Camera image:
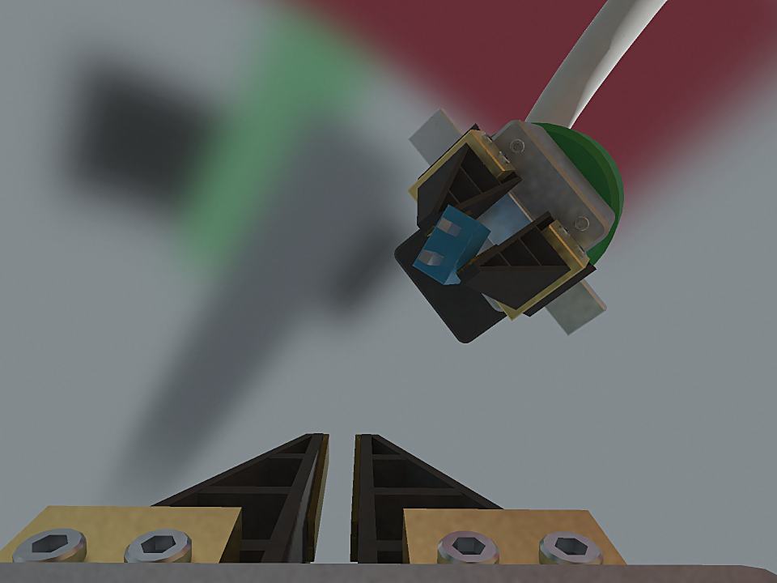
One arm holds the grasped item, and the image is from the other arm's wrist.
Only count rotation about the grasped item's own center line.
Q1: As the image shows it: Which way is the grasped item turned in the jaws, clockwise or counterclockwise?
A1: Counterclockwise
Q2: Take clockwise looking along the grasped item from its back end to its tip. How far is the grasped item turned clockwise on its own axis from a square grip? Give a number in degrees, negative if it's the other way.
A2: 20.2
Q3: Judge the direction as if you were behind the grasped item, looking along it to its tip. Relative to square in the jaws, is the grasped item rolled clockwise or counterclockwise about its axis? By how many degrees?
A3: Clockwise, 20.2 degrees
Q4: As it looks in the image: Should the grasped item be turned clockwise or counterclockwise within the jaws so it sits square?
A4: Clockwise
